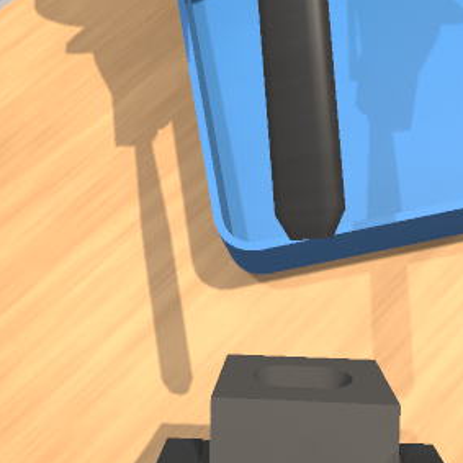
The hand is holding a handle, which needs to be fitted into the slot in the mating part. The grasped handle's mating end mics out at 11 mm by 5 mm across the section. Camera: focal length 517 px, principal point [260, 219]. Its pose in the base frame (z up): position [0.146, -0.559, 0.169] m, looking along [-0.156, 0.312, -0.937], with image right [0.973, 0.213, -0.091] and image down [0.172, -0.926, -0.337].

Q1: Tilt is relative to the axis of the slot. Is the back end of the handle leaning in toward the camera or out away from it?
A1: away

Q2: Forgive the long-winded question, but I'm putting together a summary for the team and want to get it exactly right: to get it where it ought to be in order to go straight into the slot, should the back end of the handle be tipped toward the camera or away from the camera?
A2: Toward

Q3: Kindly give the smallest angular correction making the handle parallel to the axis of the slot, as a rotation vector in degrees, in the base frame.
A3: [3, 3, -6]

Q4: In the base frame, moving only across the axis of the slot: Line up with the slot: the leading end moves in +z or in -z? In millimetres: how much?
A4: 8 mm -z

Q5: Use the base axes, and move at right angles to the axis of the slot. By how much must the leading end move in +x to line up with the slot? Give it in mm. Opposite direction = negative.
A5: -1

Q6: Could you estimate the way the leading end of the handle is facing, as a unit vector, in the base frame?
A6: [0.25, -0.92, -0.31]

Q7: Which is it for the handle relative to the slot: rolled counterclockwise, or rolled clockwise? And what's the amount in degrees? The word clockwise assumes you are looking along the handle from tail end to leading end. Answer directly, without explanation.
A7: 28° clockwise

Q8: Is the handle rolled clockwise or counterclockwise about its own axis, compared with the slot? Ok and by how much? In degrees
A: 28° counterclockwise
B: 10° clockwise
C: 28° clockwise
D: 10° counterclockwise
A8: C

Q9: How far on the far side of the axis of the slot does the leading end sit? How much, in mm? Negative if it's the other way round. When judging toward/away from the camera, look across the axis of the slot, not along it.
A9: -9

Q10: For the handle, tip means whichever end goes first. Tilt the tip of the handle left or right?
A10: Left

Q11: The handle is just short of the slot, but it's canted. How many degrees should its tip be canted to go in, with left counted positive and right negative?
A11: +6°

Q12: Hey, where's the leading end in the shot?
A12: [311, 239]

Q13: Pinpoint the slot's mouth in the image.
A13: [302, 376]

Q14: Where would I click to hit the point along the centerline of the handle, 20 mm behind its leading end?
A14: [300, 104]

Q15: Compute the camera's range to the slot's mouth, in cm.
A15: 9.0 cm

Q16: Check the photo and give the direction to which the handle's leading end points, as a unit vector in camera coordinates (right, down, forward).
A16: [0.08, 1.00, -0.03]

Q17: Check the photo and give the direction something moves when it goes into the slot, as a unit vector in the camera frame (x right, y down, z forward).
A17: [-0.02, 1.00, 0.04]

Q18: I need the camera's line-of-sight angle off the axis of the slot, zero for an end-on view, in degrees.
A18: 71

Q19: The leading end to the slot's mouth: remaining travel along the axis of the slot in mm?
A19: 23 mm

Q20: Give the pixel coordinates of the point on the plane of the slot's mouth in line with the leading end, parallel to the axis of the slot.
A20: [307, 395]

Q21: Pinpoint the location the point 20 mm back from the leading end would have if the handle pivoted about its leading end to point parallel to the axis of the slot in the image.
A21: [315, 102]

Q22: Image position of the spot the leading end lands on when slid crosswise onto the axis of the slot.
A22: [306, 235]
